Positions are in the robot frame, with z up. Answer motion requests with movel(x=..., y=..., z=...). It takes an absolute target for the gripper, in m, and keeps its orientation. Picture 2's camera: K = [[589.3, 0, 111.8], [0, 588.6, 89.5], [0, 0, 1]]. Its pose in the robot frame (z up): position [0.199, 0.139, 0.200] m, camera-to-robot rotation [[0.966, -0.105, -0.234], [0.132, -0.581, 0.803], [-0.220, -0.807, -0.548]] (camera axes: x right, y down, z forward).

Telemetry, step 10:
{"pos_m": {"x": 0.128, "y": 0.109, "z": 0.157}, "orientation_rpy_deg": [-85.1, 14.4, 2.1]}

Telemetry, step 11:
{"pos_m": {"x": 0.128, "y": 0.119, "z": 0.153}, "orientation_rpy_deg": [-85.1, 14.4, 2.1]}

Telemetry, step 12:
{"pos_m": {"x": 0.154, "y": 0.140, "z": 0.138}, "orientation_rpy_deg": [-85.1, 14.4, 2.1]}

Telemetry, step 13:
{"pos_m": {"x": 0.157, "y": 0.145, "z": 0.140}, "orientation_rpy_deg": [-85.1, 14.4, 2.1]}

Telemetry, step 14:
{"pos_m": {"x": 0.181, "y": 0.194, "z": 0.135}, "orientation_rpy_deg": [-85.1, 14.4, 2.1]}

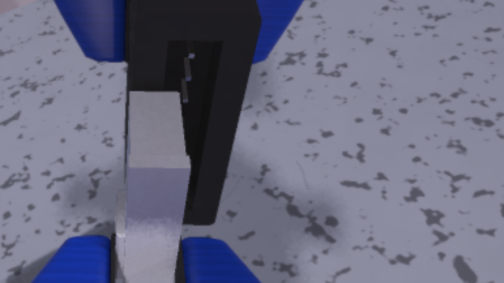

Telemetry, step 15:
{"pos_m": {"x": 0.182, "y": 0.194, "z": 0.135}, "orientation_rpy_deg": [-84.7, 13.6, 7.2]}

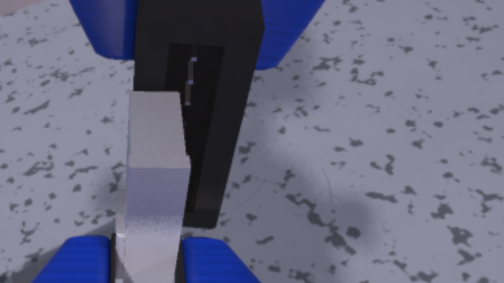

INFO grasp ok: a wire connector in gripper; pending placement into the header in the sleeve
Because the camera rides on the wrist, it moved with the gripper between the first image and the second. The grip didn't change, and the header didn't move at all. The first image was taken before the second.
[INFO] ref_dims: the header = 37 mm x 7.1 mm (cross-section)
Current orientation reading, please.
[-84.7, 13.6, 7.2]
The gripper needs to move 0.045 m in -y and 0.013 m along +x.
movel(x=0.195, y=0.149, z=0.135)
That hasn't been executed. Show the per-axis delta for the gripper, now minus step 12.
{"x": 0.028, "y": 0.054, "z": -0.003}
